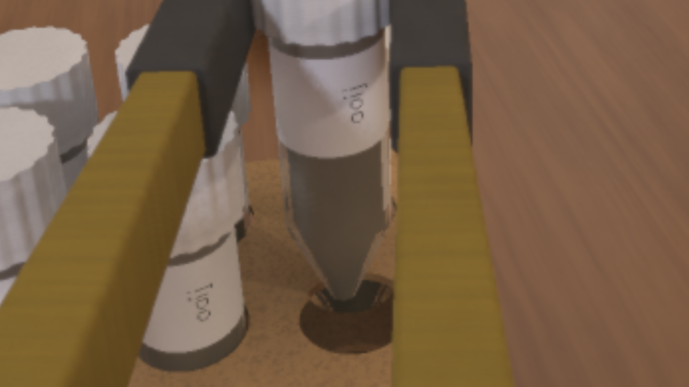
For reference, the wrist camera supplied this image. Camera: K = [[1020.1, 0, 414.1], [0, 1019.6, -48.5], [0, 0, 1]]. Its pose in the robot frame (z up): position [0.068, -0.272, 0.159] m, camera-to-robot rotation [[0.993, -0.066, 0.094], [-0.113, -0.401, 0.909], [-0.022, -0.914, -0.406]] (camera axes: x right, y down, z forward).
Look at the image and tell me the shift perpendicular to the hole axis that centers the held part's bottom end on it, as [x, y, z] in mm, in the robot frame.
[1.6, -4.9, 0.0]
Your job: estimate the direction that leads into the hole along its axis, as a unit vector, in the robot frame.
[0.00, 0.00, -1.00]
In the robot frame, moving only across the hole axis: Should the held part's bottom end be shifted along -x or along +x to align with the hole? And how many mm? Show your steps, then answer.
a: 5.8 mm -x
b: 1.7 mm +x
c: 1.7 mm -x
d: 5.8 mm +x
Move right ≈ 1.7 mm, along [1.00, -0.01, 0.00]
Move to the far side ≈ -4.9 mm, along [0.01, 1.00, 0.00]
x: 1.7 × 1.0 + -4.9 × 0.01 = 1.7 mm
=> b
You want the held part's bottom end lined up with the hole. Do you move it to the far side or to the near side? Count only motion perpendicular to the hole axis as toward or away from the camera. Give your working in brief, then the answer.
Tip at (343, 291), hole at (354, 311)
Gap along the axis ≈ 0.2 mm
Pushed straight in, it lands at (343, 291)
Its miss has a component of 20.3 px to the far side
Scale that way ≈ 4.14 px/mm
Offset = 20.3 / 4.14 = 4.9 mm
=> Near side
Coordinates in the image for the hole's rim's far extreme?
(352, 272)
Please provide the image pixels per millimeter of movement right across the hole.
5.9
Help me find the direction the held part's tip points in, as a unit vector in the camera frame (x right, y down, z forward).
[0.02, 0.91, 0.41]
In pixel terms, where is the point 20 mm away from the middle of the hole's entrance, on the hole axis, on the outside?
(349, 216)
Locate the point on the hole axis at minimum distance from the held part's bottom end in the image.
(354, 310)
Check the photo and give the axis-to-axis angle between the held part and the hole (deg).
0°
